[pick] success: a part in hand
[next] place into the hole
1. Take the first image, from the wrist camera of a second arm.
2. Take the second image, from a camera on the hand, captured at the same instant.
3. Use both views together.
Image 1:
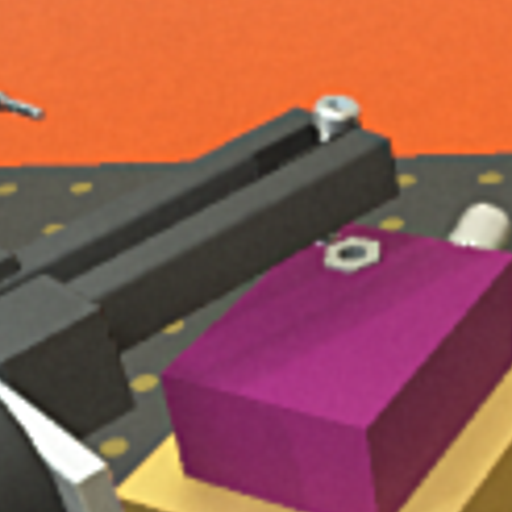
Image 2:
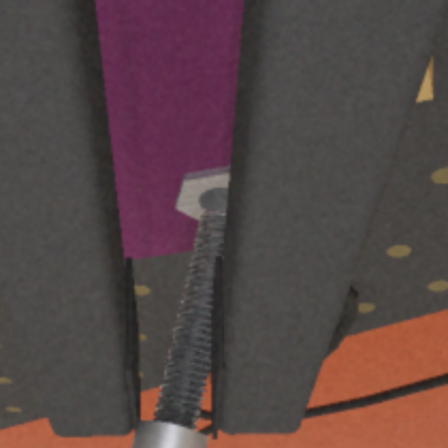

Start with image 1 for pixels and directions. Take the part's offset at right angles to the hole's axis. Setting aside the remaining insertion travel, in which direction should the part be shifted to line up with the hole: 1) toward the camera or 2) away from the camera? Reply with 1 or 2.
2
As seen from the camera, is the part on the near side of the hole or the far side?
near
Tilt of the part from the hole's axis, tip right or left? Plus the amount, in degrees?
12° left
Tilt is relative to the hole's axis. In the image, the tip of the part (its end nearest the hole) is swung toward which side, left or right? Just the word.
left
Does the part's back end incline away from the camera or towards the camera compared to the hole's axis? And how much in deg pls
4° towards
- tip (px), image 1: [324, 237]
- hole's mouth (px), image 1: [352, 253]
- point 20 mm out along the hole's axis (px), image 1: [342, 174]
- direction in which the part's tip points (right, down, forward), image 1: [-0.08, 0.77, 0.63]
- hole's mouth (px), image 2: [222, 201]
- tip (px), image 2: [222, 220]
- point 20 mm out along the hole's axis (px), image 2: [216, 334]
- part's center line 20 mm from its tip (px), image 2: [187, 367]
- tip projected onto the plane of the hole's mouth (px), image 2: [224, 171]
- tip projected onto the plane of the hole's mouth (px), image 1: [328, 265]
